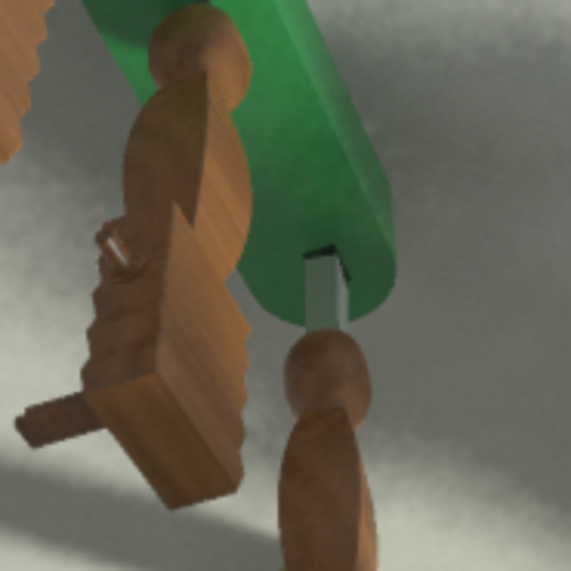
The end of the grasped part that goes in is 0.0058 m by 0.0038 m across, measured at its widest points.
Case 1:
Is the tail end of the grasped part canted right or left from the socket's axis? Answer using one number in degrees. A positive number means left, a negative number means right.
0

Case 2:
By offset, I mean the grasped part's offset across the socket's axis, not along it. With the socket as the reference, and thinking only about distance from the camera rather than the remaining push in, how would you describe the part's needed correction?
Further from the camera

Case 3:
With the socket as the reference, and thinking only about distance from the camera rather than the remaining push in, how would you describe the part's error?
Closer to the camera than the target

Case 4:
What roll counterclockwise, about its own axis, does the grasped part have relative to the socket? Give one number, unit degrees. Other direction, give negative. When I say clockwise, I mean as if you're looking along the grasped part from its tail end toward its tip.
-10

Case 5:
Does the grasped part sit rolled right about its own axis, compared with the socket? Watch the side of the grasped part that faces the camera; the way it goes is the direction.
yes

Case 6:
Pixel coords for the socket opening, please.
(327, 267)

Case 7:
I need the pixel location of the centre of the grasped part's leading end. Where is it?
(326, 274)

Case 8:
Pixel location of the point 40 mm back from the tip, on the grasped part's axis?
(328, 541)

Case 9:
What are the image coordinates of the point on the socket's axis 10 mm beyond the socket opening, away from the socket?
(327, 324)

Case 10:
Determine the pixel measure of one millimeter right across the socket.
8.4

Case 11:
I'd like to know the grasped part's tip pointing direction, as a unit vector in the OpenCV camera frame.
[-0.01, -0.74, 0.67]

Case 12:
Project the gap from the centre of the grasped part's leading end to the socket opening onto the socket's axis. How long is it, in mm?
2.7 mm

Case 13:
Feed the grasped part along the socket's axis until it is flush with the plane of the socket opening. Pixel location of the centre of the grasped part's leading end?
(326, 259)

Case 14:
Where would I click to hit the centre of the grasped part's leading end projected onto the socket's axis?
(327, 282)
